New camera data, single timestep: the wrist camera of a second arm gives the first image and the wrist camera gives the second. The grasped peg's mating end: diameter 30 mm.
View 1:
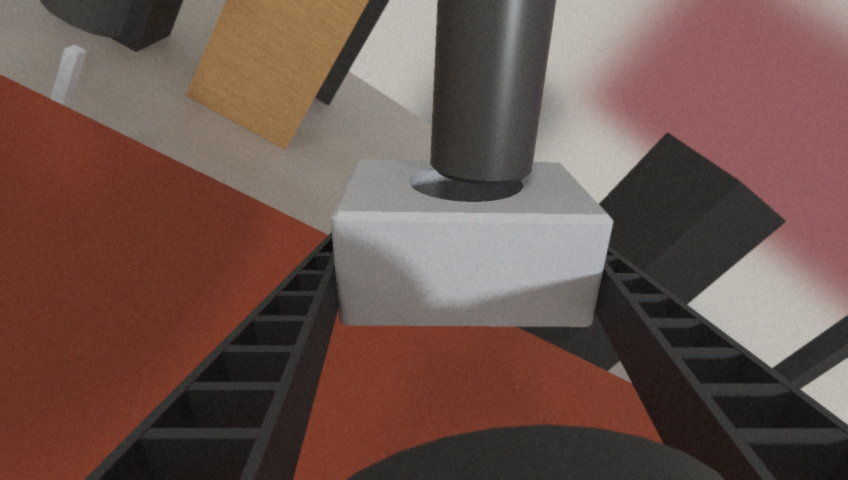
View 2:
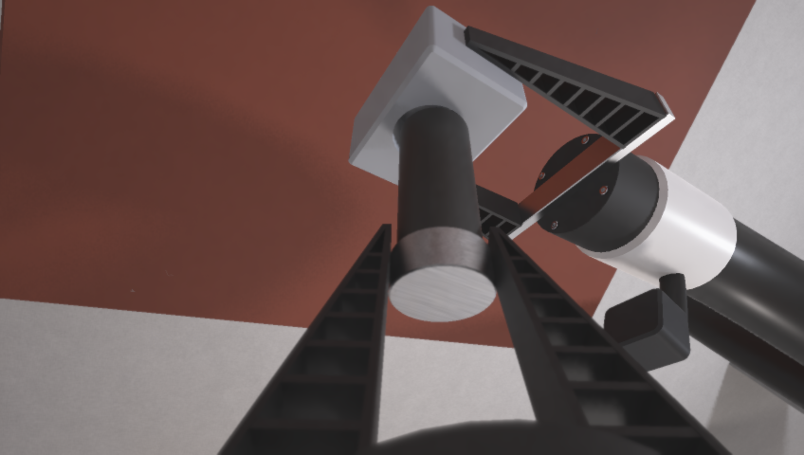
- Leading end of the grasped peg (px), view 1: (480, 170)
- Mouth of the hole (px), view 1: (465, 181)
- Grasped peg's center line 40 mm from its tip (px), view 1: (494, 21)
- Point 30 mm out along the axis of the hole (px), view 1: (471, 75)
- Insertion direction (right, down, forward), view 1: [-0.02, 0.90, 0.44]
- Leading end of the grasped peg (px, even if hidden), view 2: (434, 134)
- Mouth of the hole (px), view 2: (430, 136)
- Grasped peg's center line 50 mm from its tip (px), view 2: (438, 220)
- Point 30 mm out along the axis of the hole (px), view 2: (431, 184)
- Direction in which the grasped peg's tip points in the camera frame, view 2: [0.00, -0.77, 0.64]
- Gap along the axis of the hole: 3.1 mm
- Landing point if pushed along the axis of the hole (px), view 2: (434, 129)
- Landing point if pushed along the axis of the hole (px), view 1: (479, 181)

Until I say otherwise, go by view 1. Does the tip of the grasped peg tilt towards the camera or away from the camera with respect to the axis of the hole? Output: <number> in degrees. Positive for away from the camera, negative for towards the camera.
-1

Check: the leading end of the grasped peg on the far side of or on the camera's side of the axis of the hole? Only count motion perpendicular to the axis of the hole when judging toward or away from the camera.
Far side

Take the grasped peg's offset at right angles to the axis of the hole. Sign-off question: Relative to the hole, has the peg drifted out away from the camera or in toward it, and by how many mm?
Out away from the camera, 1.3 mm

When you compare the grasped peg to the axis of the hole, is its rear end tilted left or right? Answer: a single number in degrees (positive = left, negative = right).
-1

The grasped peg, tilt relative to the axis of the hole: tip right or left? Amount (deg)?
Left, 1°

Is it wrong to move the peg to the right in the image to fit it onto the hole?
Yes

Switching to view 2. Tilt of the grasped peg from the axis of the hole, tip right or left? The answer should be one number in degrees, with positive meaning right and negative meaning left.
-1

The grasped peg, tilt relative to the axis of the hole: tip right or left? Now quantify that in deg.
Left, 1°
